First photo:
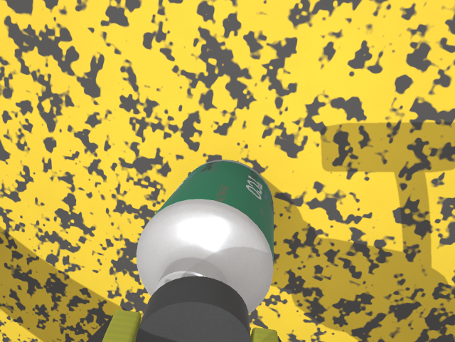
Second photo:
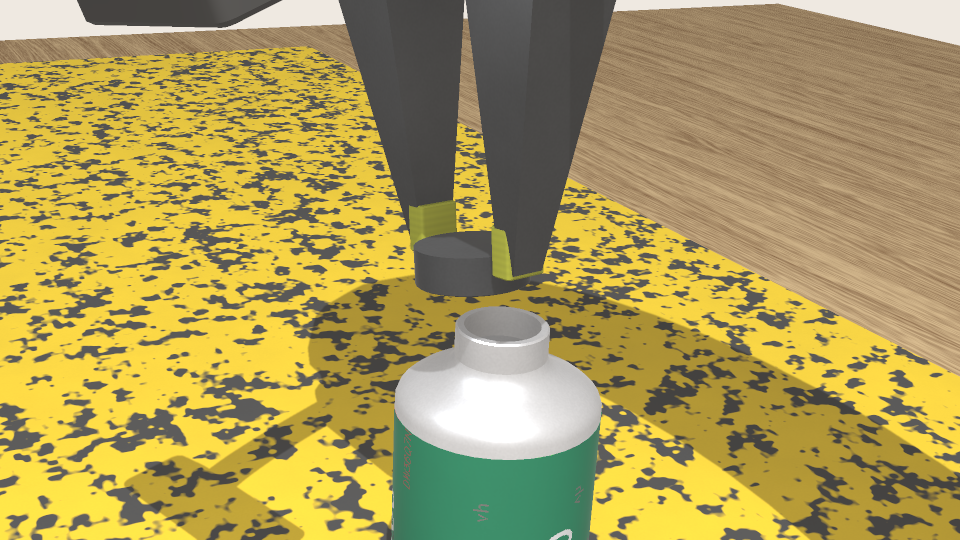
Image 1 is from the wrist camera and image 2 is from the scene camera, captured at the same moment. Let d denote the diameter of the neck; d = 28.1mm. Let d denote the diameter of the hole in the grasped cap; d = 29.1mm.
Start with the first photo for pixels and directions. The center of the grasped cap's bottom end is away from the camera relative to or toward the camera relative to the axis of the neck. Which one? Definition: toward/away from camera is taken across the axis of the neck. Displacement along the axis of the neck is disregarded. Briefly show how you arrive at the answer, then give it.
The first photo: leading end at (197, 318), neck at (188, 304)
The second photo: leading end at (473, 281), neck at (502, 324)
Let g be the gap along the axis, d the offset away from the first photo's camera, and s the offset to the right in the first photo
s ≈ 4.5 mm
In the first photo it looks 3.1 mm out along the axis: 0.69 g + 0.73 d - 0.02 s = 3.1
In the second photo it looks -9.4 mm across the axis (right is positive): 0.86 d - 0.51 s = -9.4
Solving: g = 13.4 mm, d = -8.3 mm
Final answer: toward
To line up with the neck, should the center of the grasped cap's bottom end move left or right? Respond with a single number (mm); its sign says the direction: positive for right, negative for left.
-4.5
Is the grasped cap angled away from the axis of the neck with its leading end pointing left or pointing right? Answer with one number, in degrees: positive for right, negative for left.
-8
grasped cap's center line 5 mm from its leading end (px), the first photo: (195, 331)
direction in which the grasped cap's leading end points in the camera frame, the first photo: [0.00, -0.33, 0.94]
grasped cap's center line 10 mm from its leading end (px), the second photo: (472, 247)
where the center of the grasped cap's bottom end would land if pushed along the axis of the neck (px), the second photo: (471, 323)
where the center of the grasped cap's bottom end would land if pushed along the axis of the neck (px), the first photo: (205, 291)
